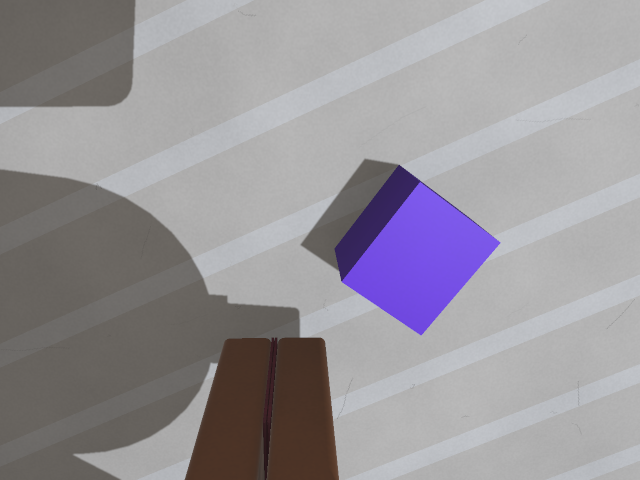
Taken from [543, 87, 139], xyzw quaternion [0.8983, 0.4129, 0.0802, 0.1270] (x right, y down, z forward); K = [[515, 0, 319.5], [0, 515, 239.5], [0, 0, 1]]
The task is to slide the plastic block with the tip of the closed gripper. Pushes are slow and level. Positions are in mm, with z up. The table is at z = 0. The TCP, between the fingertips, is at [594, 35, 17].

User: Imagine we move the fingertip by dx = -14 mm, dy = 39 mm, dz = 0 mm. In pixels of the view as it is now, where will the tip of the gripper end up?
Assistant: [356, 238]

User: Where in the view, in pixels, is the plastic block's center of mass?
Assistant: [409, 245]

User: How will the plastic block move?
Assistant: It slides, and turns clockwise by about 45° (seen from above).

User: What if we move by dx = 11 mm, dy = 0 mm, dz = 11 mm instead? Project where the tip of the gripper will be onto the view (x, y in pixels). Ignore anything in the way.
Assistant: [302, 420]
